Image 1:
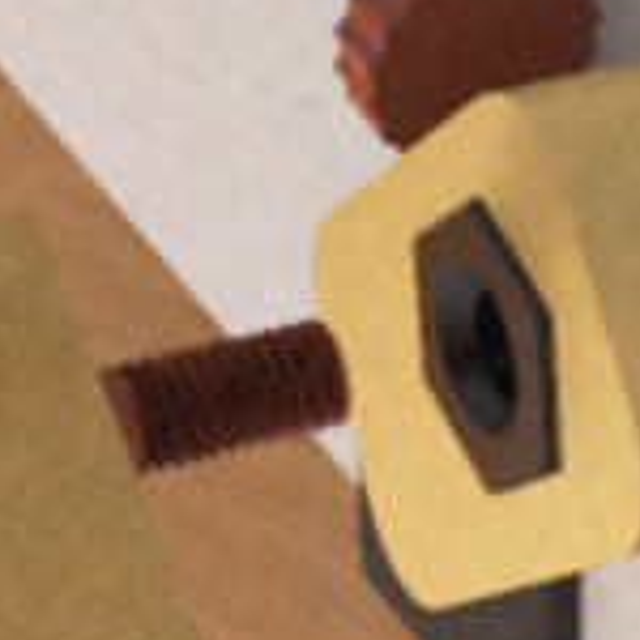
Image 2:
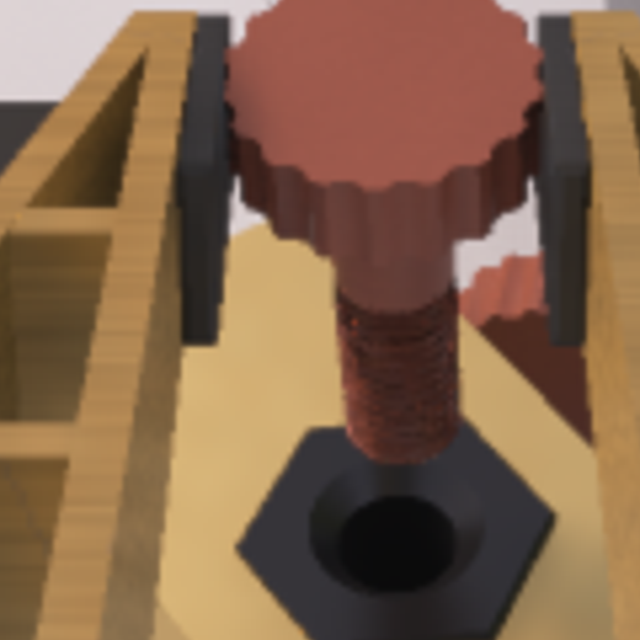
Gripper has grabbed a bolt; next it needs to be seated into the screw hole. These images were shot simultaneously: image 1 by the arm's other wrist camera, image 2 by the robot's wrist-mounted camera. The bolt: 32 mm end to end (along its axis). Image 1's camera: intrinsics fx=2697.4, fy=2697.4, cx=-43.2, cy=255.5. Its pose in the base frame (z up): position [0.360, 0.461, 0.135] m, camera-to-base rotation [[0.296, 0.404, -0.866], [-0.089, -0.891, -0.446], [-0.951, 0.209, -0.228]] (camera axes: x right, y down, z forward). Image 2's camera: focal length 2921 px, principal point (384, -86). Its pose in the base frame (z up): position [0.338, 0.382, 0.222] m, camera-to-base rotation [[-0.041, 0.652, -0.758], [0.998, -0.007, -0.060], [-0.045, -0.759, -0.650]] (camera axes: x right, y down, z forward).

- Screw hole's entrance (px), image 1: (475, 351)
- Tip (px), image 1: (328, 372)
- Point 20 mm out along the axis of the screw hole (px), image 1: (203, 416)
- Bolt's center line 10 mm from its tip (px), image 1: (190, 404)
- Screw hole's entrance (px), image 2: (396, 526)
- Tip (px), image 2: (403, 420)
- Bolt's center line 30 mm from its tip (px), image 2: (383, 94)
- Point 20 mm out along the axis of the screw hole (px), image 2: (383, 331)
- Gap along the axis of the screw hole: 10.7 mm
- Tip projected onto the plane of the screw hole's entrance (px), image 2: (409, 521)
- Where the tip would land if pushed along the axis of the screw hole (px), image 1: (473, 337)
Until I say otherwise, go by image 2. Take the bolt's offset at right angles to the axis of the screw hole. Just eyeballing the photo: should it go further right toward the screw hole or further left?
It should go further left.
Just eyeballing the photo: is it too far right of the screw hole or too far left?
It's too far right.
